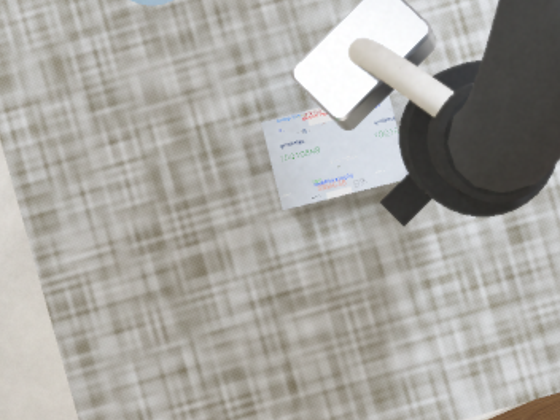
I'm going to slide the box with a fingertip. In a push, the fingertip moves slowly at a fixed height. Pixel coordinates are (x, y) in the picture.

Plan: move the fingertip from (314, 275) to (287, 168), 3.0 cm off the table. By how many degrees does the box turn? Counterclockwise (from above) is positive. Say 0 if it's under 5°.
-32
